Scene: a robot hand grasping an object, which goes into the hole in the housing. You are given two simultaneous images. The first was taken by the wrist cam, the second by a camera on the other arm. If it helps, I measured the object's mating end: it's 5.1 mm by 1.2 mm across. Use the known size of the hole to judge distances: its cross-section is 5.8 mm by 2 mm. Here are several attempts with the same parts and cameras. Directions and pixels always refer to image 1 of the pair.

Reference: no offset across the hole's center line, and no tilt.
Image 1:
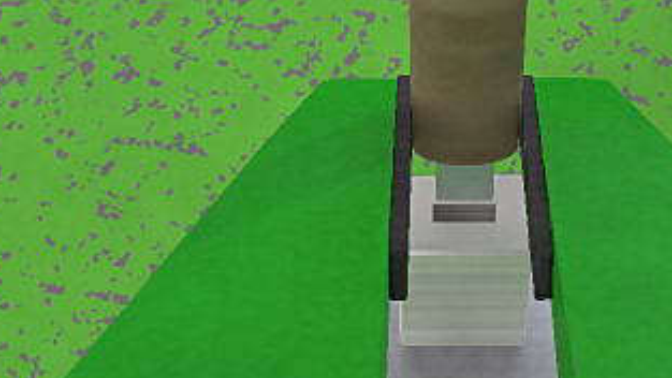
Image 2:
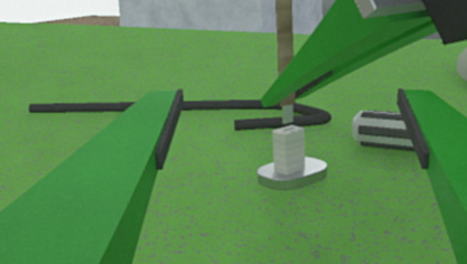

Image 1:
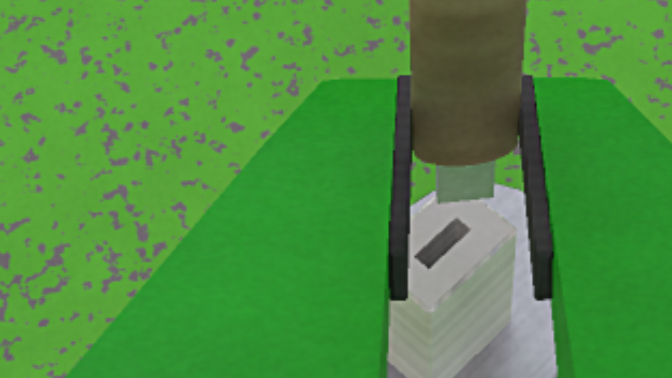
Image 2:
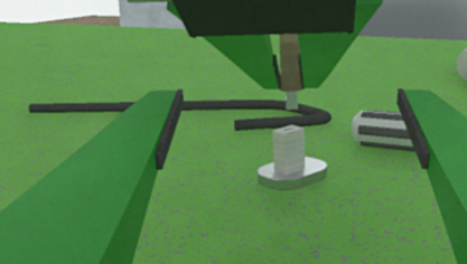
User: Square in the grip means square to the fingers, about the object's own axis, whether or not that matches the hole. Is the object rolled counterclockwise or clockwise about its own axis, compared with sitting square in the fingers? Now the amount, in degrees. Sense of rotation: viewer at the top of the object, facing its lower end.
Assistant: counterclockwise, 7 degrees
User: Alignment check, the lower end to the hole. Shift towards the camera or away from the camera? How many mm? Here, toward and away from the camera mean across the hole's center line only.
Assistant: away, 0.3 mm
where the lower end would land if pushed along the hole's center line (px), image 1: [463, 246]
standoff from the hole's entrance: 9.5 mm

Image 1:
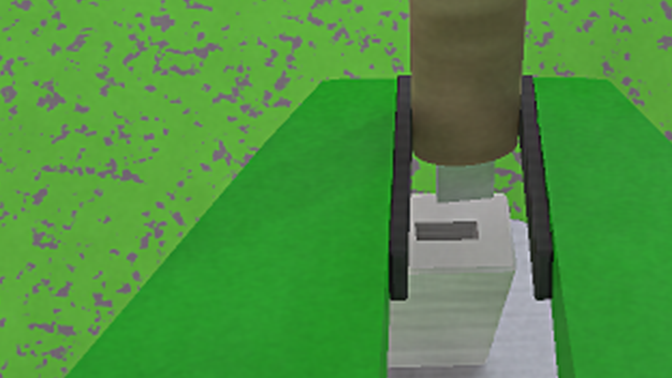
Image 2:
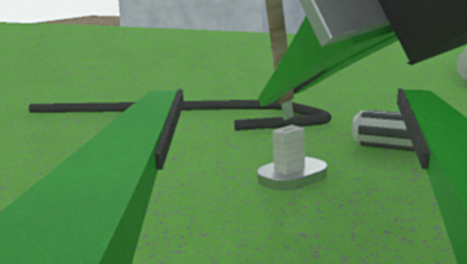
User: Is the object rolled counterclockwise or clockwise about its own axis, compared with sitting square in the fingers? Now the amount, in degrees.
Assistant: counterclockwise, 6 degrees
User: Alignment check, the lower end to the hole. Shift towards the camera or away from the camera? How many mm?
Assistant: towards, 1.1 mm
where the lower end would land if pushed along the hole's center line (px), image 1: [457, 223]
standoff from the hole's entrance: 4.9 mm

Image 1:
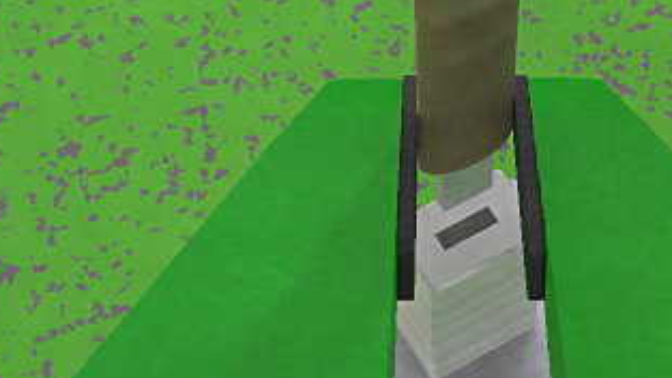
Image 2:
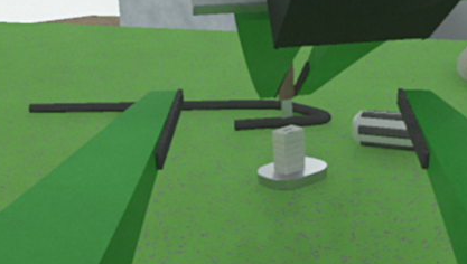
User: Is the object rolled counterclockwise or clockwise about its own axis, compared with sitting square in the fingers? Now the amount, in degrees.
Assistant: counterclockwise, 31 degrees
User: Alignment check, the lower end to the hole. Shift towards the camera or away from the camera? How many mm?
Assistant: towards, 0.1 mm
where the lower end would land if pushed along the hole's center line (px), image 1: [463, 226]
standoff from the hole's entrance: 5.8 mm

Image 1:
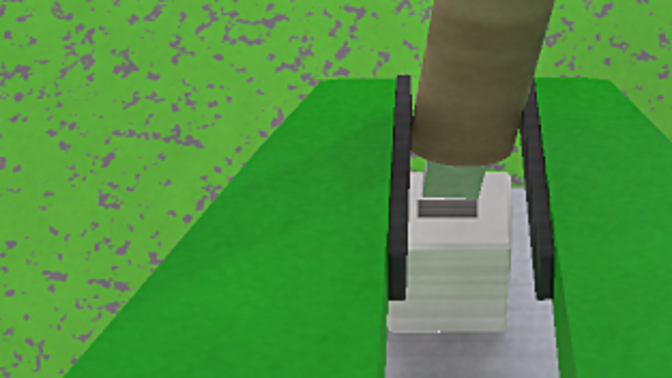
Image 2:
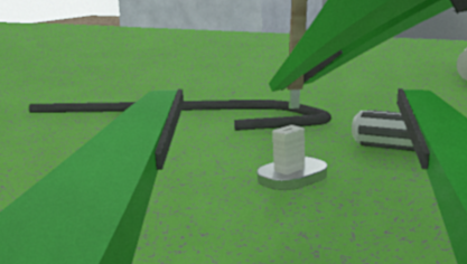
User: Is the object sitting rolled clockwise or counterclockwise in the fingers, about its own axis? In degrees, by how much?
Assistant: 0 degrees
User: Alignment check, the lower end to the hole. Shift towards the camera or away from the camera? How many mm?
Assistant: away, 4.1 mm
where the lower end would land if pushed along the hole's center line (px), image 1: [449, 246]
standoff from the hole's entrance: 10.5 mm

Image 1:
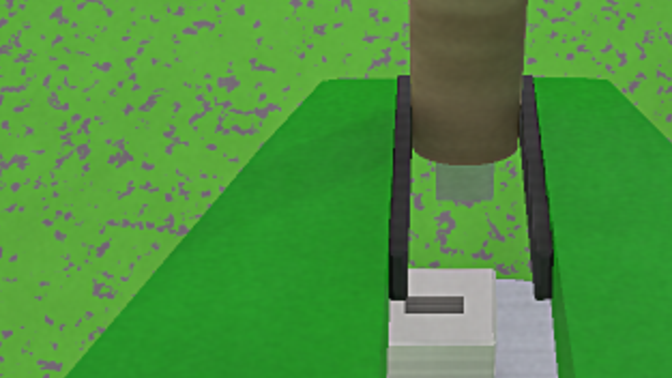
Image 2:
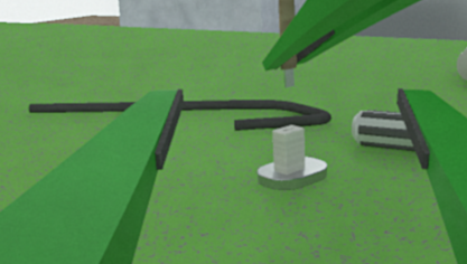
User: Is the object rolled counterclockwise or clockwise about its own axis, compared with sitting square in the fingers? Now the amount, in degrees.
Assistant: 0 degrees
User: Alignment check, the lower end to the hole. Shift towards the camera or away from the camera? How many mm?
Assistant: towards, 1.3 mm
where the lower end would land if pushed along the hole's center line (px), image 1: [462, 292]
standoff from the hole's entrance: 18.9 mm
